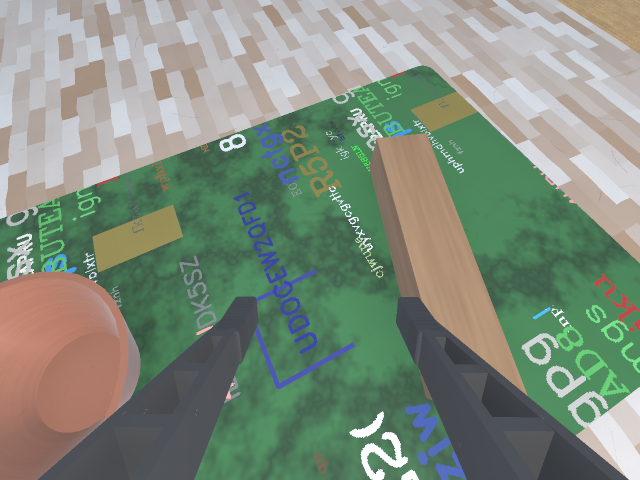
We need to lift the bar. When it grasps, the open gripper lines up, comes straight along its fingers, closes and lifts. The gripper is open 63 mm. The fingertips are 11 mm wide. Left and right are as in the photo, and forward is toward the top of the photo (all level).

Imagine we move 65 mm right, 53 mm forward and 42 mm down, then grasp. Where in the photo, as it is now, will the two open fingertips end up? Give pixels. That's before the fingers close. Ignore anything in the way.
[373, 238] and [465, 238]

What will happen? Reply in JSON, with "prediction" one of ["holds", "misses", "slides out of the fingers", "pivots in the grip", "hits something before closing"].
{"prediction": "holds"}
